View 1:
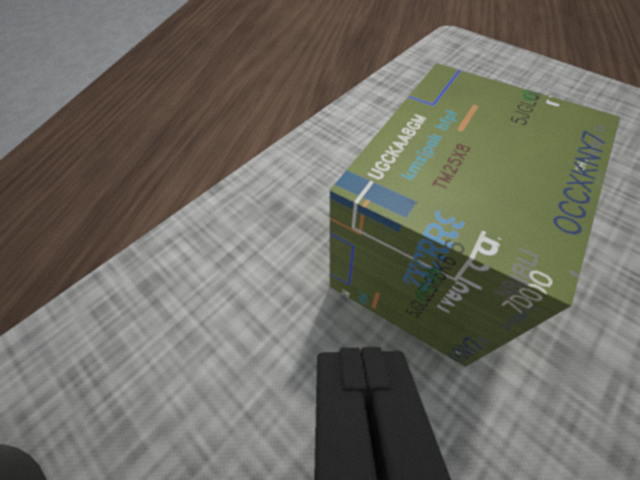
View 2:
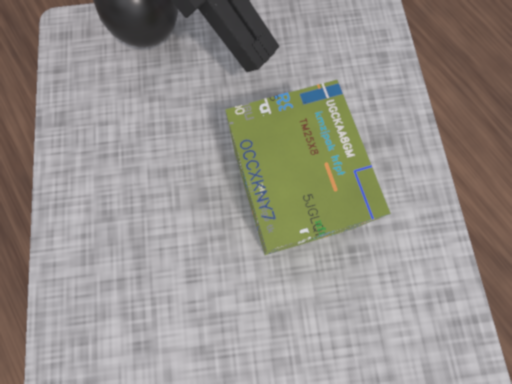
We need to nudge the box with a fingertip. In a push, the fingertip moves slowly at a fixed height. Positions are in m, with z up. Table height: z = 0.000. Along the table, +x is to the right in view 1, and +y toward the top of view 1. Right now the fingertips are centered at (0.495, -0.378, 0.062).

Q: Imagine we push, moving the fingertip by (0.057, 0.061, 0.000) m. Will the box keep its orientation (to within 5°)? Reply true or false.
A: false

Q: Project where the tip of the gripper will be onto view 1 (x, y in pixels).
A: (488, 221)

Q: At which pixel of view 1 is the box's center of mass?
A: (450, 215)
